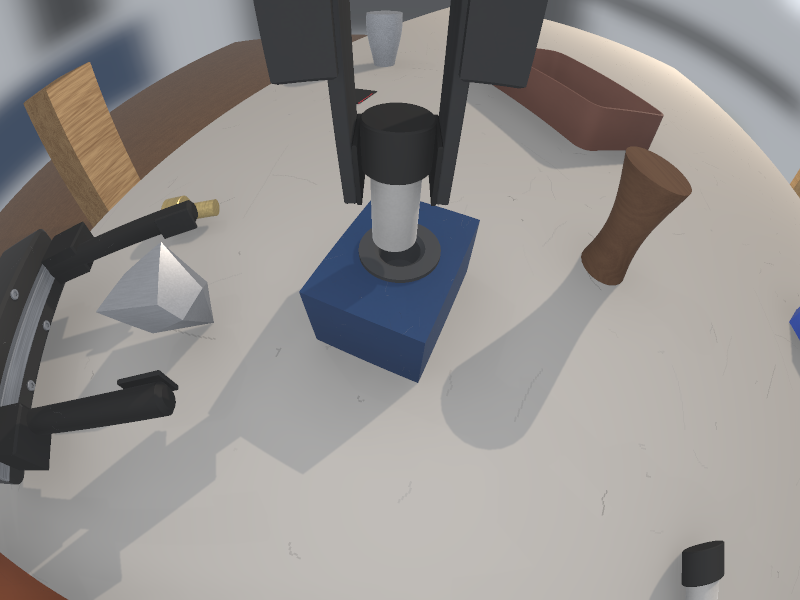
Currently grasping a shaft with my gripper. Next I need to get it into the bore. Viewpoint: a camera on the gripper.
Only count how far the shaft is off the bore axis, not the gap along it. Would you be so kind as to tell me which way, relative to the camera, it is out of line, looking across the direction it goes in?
Toward the camera
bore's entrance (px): [399, 247]
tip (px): [394, 235]
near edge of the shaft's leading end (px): [394, 251]
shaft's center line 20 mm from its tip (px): [395, 187]
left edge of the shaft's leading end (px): [372, 235]
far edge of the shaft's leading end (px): [394, 221]
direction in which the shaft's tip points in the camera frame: [-0.03, 0.56, 0.83]
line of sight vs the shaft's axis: 45 degrees
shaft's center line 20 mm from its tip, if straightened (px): [394, 186]
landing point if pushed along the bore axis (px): [394, 253]
